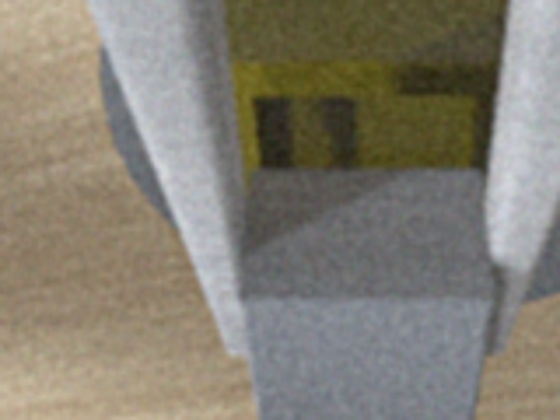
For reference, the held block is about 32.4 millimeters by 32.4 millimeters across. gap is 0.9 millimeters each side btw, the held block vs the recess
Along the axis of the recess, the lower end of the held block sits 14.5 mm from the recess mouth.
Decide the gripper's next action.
It's lined up and straight, so push it straight in.

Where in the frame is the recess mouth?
(366, 176)

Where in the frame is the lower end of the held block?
(366, 241)

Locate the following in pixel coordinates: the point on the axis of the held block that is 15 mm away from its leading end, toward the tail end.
(366, 319)

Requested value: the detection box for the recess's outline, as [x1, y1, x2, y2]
[252, 97, 480, 246]

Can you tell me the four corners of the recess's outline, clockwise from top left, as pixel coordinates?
(252, 97), (480, 97), (464, 246), (268, 246)

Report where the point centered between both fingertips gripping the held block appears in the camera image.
(366, 330)

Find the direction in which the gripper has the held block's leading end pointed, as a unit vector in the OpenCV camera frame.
[0.00, -0.84, 0.54]

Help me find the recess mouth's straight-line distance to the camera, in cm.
16.8 cm

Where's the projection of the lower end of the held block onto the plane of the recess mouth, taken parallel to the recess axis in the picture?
(366, 174)

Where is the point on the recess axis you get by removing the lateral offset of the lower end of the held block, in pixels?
(366, 242)

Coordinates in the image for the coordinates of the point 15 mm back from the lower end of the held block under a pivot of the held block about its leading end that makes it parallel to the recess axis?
(366, 319)
